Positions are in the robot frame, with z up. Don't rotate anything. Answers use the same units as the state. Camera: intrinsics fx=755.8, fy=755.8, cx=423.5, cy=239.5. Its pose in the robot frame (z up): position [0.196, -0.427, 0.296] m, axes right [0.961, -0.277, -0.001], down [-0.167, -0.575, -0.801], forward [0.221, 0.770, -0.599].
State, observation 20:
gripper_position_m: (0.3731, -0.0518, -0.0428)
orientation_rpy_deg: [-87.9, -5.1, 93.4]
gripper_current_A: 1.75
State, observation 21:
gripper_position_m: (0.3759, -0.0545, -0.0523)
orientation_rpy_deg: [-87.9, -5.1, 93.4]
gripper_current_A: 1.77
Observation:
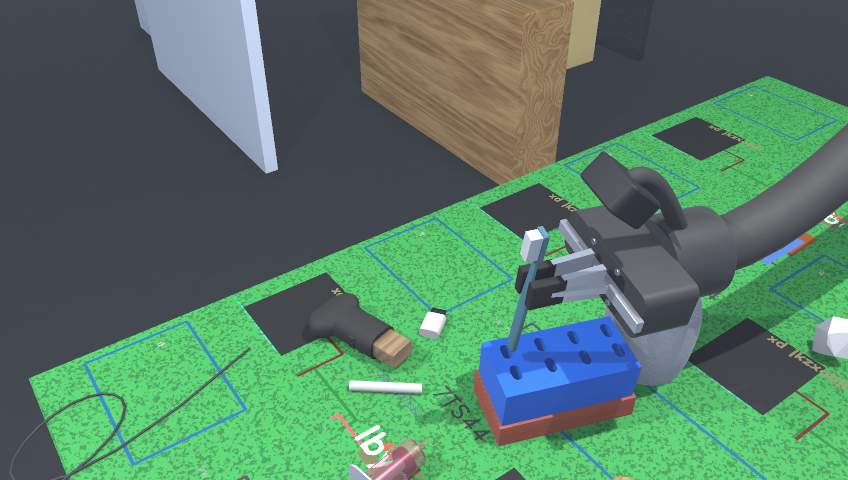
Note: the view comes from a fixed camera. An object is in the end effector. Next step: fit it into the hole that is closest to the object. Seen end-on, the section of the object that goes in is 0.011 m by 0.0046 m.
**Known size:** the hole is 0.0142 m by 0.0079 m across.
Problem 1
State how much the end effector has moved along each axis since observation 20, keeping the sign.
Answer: (0.0028, -0.0027, -0.0095)
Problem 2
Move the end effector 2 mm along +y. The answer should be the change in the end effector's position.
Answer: (0.0000, 0.0020, 0.0000)
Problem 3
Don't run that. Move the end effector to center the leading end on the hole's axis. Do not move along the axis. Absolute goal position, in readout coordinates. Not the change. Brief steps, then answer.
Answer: Now at (0.3759, -0.0545, -0.0523)
Move by (-0.0006, 0.0064, 0.0006)
x: 0.3759 - 0.0006 = 0.3753
y: -0.0545 + 0.0064 = -0.0481
z: -0.0523 + 0.0006 = -0.0517
=> (0.3753, -0.0481, -0.0517)
